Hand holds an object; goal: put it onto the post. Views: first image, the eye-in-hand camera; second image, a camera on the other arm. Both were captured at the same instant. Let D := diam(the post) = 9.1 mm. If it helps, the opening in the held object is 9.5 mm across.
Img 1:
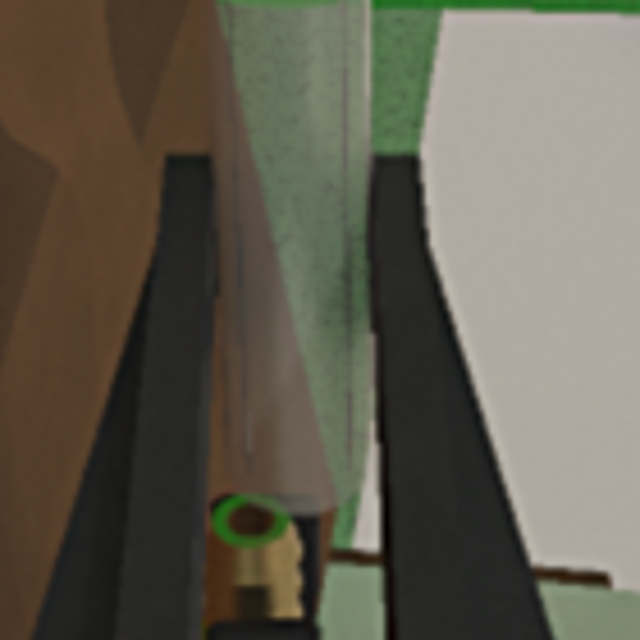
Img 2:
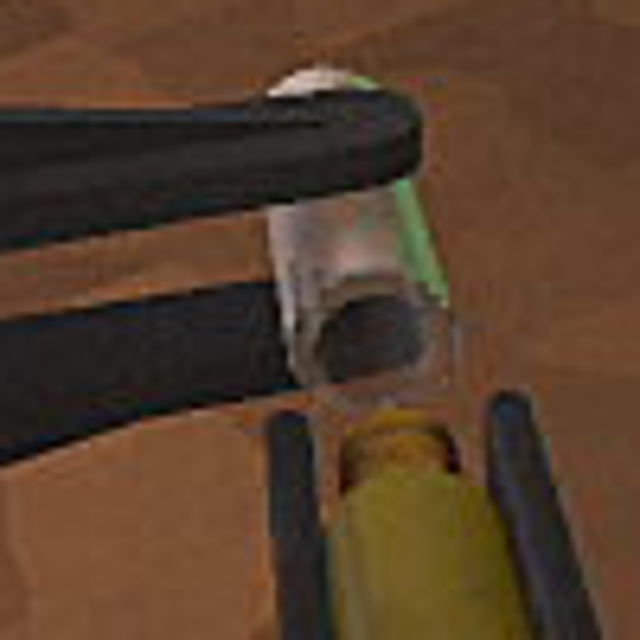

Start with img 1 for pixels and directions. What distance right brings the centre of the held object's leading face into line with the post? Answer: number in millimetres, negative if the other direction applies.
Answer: -4
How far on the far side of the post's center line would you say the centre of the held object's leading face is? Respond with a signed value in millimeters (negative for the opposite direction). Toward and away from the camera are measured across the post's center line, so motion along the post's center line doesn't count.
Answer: -1
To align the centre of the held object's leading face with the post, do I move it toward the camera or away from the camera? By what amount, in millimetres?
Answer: 1 mm away
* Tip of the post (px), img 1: (251, 520)
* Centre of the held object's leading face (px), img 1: (298, 464)
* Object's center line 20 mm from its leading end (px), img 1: (293, 281)
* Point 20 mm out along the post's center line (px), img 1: (249, 340)
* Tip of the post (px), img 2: (393, 439)
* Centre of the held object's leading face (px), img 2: (374, 349)
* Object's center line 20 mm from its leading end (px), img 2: (351, 251)
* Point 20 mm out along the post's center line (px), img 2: (371, 325)
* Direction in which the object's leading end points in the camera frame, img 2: [0.03, 0.41, -0.91]
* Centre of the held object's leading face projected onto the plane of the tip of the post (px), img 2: (381, 390)
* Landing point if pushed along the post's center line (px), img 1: (298, 524)
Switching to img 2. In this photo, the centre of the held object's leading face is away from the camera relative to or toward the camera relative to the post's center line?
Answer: Toward
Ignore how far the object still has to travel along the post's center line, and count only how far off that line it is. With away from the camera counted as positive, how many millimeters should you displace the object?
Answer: 4 mm
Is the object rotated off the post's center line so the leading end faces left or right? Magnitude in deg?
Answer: 1 degree right
